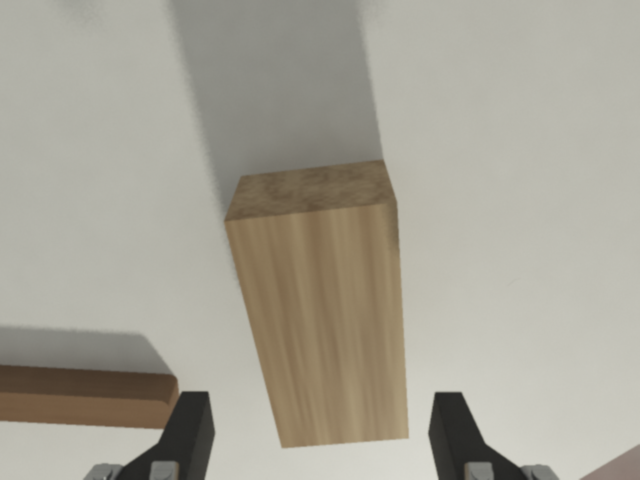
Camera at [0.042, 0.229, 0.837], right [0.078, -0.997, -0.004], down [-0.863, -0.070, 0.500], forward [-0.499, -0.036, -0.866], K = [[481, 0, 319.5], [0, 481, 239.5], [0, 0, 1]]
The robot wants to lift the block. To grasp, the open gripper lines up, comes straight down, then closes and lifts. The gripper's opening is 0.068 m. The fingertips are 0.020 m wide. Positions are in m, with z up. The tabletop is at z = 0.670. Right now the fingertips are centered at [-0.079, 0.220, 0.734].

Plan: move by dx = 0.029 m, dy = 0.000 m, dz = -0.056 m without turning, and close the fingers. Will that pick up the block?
Yes.

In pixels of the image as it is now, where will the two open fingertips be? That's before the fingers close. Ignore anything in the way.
[239, 241] and [417, 242]
